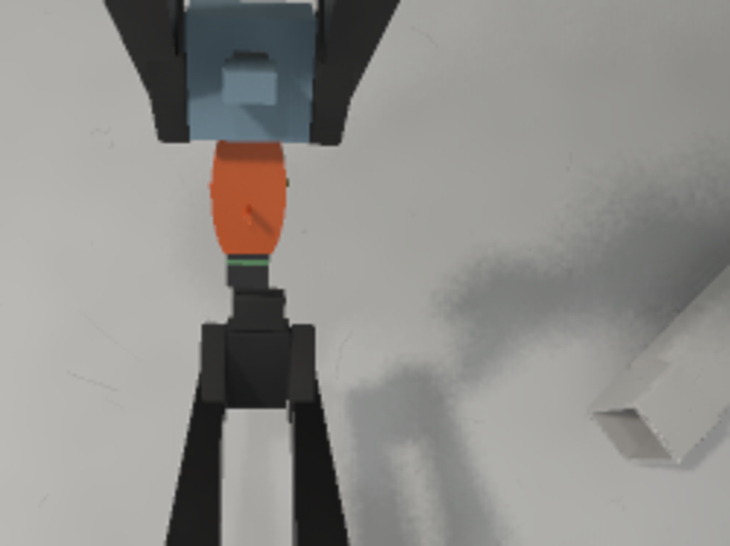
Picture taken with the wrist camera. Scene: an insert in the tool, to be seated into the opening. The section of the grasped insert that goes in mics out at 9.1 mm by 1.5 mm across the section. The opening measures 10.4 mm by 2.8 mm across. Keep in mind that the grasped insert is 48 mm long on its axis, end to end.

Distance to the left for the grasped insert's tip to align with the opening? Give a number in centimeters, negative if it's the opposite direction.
-0.27

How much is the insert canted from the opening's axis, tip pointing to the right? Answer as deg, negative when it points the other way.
0

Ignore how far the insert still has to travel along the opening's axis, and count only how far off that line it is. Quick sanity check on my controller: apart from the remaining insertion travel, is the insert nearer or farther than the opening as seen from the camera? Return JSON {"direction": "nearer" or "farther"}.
{"direction": "nearer"}

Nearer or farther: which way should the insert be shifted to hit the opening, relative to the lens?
Farther

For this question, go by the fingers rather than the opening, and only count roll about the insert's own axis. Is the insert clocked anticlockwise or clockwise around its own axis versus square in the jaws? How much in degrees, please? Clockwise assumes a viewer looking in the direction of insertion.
Can't tell exactly from this view: probably between 7 degrees clockwise and 26 degrees anticlockwise. I'd look again from closer, or from another side.

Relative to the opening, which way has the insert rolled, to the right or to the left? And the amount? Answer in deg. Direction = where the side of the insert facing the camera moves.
Can't tell exactly from this view: probably between 8 degrees left and 25 degrees right. I'd look again from closer, or from another side.
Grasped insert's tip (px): (247, 286)
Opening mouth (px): (258, 292)
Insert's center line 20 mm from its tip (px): (248, 186)
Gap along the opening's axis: 1.19 cm
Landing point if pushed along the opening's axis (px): (247, 337)
